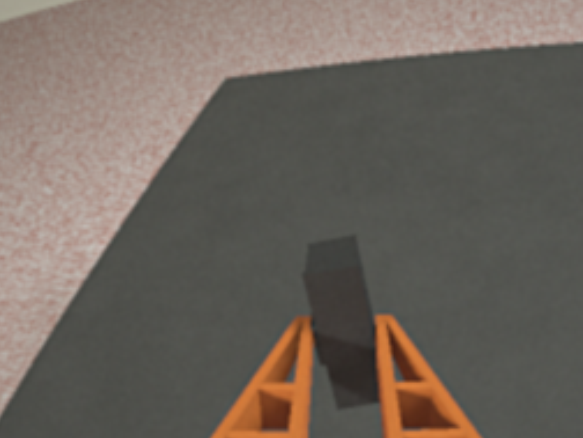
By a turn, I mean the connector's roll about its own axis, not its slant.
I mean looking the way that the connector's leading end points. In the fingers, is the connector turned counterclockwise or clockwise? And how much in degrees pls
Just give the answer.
counterclockwise, 11°
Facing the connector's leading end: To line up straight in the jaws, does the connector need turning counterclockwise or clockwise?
counterclockwise
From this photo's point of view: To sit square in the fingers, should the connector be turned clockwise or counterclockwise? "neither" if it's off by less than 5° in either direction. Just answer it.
clockwise
